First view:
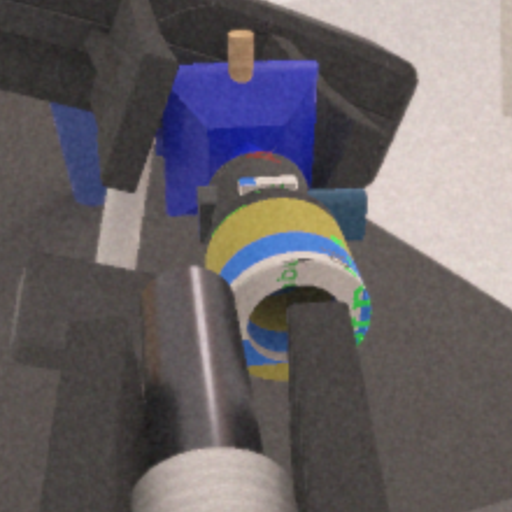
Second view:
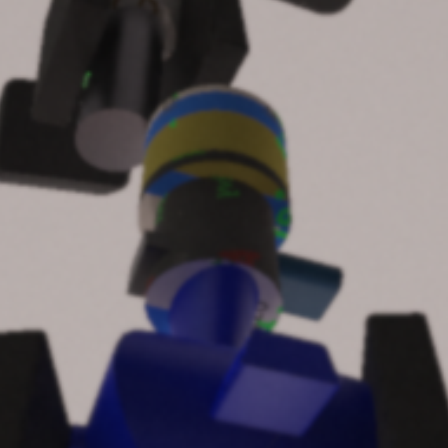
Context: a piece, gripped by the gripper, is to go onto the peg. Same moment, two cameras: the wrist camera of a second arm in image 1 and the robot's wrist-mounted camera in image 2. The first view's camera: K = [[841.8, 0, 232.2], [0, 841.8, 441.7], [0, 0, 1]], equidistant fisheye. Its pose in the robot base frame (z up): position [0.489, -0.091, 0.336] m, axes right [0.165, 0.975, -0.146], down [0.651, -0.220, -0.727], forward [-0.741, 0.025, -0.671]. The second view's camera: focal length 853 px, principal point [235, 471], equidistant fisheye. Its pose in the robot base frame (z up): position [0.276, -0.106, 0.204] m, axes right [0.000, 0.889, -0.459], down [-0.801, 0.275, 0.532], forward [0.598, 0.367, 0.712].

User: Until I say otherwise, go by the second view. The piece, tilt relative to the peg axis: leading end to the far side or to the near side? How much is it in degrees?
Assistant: 1 deg to the far side
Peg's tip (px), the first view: [187, 305]
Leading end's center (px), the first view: [295, 324]
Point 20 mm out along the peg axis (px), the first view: [177, 224]
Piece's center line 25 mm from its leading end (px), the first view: [267, 229]
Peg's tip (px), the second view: [115, 141]
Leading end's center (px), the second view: [216, 141]
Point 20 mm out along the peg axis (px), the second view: [103, 227]
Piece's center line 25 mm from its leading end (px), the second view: [214, 249]
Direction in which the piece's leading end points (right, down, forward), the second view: [0.00, -0.86, 0.52]
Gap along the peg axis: 0.4 mm
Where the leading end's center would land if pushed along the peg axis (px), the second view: [216, 139]
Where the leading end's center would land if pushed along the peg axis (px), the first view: [296, 326]
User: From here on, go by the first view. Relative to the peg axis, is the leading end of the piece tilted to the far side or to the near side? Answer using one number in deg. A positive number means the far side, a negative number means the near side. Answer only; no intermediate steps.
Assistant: -1
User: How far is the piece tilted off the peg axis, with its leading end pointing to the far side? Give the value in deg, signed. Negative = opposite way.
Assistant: -1
